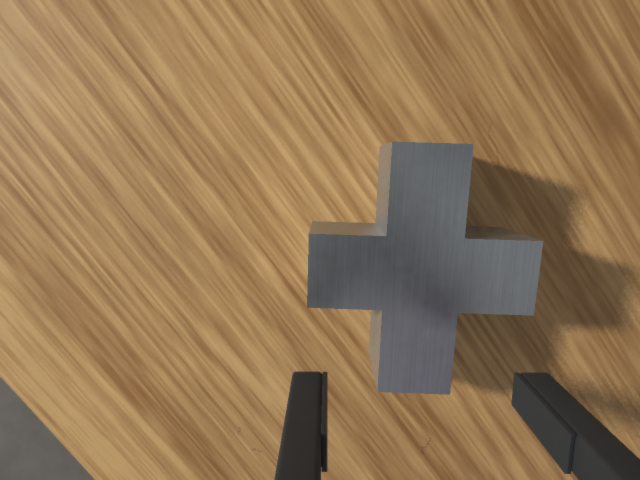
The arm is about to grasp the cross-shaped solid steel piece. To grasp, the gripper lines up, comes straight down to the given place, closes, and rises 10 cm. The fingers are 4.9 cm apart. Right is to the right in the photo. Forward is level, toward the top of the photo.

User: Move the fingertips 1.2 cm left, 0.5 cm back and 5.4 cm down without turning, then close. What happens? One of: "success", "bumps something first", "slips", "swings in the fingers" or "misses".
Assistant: bumps something first

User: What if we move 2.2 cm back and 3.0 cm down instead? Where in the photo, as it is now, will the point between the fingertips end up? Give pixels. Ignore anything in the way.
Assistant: (397, 398)
